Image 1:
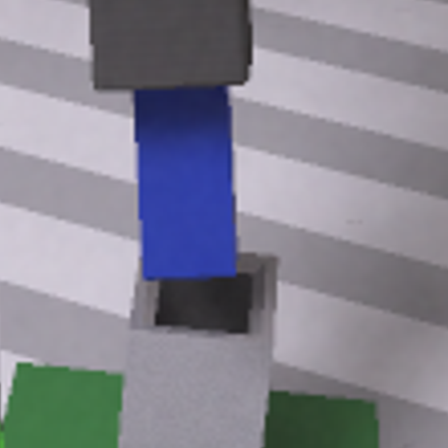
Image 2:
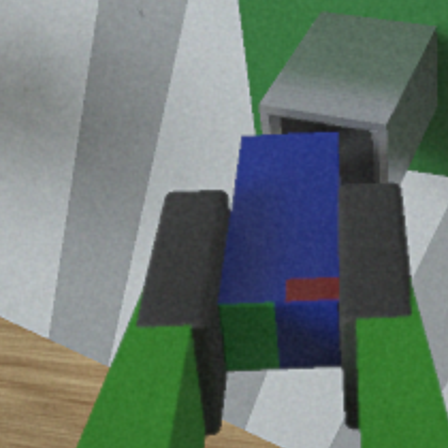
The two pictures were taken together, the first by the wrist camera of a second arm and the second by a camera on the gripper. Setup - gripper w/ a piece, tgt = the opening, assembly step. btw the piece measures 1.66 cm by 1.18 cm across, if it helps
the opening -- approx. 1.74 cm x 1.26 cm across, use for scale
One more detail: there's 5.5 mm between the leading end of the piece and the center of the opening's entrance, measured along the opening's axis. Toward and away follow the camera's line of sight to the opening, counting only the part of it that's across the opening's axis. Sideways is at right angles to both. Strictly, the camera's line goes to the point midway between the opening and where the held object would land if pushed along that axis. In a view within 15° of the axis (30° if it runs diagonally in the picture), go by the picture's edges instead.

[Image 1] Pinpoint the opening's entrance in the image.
(205, 291)
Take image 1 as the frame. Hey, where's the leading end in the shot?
(191, 268)
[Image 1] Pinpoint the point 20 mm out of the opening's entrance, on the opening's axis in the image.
(219, 158)
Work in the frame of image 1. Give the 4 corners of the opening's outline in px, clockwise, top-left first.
(163, 254), (254, 264), (250, 329), (154, 319)
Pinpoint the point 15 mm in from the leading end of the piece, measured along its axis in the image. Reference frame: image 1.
(185, 154)
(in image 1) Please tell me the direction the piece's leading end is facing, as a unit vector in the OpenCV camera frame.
[0.06, 0.99, 0.14]
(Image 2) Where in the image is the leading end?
(291, 162)
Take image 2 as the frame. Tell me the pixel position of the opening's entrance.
(325, 157)
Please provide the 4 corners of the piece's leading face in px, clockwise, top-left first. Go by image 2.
(241, 134), (337, 130), (340, 189), (247, 193)
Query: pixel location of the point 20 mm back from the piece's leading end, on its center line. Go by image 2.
(288, 223)
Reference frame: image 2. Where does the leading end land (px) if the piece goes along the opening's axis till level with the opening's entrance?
(302, 144)
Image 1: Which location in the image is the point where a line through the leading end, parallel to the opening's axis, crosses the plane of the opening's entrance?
(187, 304)
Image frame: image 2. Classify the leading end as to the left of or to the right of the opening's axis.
Left
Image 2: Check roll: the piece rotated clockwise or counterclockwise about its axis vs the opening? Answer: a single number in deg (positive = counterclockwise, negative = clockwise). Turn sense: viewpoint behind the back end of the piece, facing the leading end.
+0.5
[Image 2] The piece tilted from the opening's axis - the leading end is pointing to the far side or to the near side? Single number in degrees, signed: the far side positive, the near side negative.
+17.1
